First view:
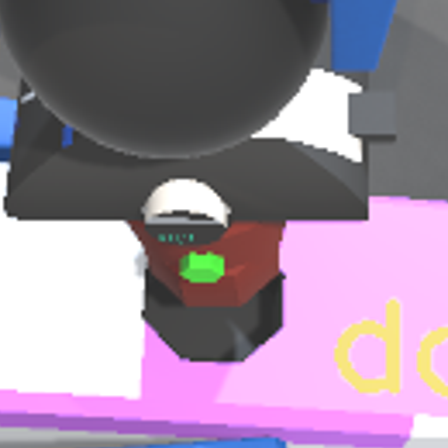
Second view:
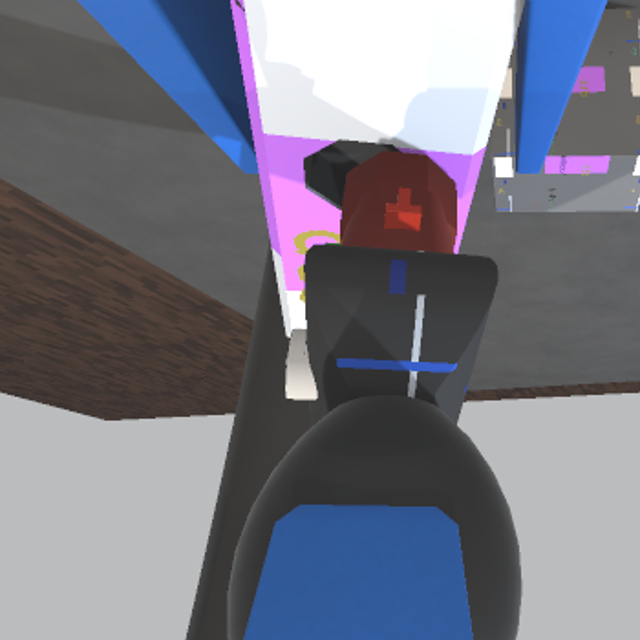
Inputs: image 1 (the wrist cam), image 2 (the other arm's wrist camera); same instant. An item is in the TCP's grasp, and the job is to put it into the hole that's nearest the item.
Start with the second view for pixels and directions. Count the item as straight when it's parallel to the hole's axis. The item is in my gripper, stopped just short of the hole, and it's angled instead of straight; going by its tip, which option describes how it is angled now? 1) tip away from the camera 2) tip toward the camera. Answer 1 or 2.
1

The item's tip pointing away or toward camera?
away
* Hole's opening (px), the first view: [214, 295]
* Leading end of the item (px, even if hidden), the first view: [217, 251]
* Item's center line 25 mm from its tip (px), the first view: [196, 151]
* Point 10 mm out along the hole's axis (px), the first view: [222, 262]
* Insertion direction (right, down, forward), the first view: [-0.18, 0.44, 0.88]
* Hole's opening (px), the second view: [364, 179]
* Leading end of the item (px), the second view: [400, 190]
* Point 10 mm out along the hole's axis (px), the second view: [358, 238]
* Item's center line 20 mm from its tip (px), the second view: [394, 301]
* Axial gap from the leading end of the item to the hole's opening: 1 mm
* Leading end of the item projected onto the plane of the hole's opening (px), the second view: [401, 182]
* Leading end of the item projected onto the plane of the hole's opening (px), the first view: [216, 256]
